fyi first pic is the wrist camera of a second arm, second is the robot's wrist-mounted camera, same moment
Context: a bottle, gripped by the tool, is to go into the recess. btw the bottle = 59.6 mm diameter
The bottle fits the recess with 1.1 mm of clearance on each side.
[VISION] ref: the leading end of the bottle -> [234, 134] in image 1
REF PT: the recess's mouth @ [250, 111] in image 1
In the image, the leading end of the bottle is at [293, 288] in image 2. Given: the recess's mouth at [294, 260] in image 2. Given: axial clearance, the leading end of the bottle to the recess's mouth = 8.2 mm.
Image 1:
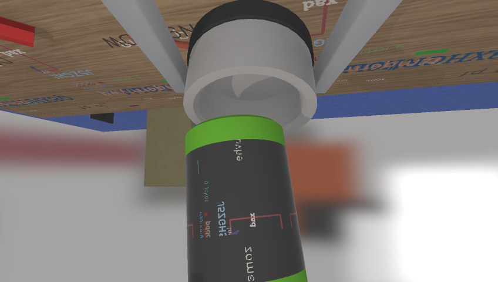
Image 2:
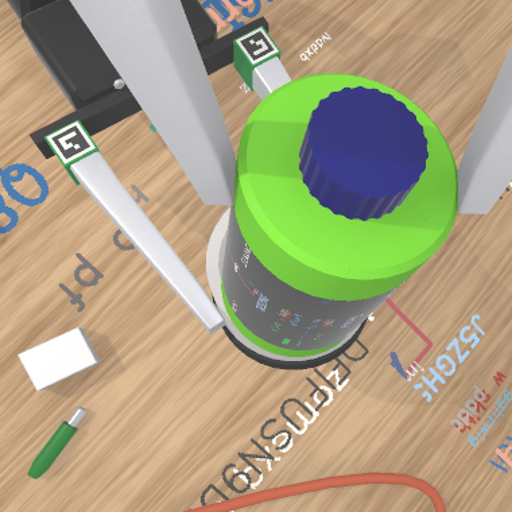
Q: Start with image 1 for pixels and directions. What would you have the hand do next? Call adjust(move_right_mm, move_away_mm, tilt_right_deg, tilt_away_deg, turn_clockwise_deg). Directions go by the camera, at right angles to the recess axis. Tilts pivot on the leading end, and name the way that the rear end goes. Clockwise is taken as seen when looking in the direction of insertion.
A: adjust(9.1, -13.3, -7, -6, 0)
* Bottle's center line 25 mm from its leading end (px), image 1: [238, 173]
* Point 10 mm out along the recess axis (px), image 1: [250, 126]
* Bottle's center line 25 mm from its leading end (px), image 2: [305, 266]
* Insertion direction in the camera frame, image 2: [-0.08, 0.29, 0.95]
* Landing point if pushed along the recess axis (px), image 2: [293, 294]
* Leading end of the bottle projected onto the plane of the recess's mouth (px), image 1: [234, 122]
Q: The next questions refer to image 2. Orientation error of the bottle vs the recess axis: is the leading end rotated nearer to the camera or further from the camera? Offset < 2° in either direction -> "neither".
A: neither
